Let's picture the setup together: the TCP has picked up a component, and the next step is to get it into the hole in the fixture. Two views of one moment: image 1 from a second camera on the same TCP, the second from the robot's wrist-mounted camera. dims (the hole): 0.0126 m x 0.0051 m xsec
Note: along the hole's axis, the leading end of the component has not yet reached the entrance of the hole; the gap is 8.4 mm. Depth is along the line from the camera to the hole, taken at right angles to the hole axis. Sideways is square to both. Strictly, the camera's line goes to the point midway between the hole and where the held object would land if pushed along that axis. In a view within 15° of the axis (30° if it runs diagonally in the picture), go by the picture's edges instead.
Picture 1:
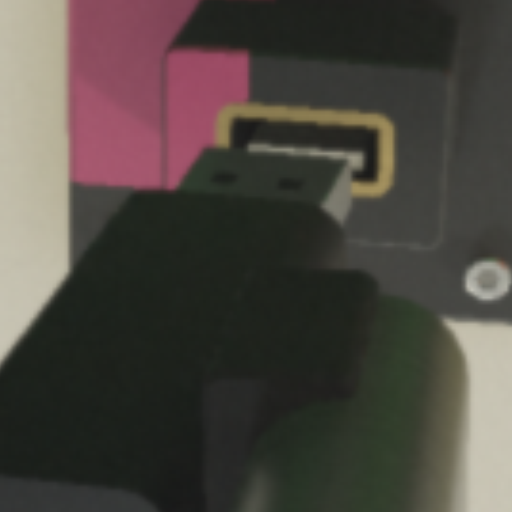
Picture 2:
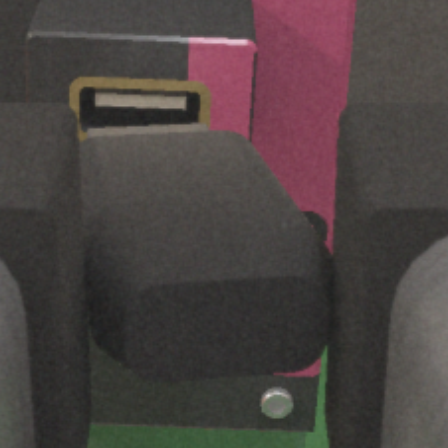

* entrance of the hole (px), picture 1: x=305, y=150
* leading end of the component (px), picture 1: x=278, y=175
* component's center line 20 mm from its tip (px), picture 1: x=202, y=296
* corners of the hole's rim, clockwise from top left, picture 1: x=230, y=115, x=381, y=127, x=378, y=184, x=229, y=172
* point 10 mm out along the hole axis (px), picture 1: x=290, y=188
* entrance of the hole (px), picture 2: x=139, y=111
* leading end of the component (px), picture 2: x=147, y=147
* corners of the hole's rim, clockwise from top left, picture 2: x=79, y=86, x=200, y=91, x=198, y=136, x=79, y=132
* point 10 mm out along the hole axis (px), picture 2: x=135, y=148
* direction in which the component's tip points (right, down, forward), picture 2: [-0.15, -0.34, 0.93]
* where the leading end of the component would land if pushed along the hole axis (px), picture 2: x=150, y=116
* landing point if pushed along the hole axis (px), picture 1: x=291, y=143
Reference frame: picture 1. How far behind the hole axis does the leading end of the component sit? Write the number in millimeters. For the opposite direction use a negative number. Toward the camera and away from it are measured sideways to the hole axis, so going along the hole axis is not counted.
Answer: 0
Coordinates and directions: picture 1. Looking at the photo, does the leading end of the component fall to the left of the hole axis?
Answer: yes
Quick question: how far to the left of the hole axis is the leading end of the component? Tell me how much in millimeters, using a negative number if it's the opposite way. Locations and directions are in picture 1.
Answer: 1
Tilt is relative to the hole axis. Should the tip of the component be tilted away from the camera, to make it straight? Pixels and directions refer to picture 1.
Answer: Yes
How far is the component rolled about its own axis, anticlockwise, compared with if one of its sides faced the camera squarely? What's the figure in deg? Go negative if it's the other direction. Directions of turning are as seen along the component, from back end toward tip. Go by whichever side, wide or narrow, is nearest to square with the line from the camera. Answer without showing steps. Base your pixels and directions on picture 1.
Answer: 30
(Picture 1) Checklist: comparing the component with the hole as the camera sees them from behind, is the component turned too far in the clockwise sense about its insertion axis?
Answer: No
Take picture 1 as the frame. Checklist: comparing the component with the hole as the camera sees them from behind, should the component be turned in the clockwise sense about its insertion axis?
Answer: Yes
